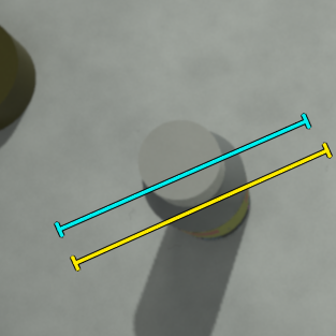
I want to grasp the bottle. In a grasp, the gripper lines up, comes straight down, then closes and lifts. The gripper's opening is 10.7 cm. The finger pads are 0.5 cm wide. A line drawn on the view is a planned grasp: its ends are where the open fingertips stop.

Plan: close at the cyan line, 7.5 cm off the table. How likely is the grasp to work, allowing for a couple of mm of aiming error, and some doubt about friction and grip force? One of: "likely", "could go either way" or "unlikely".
likely
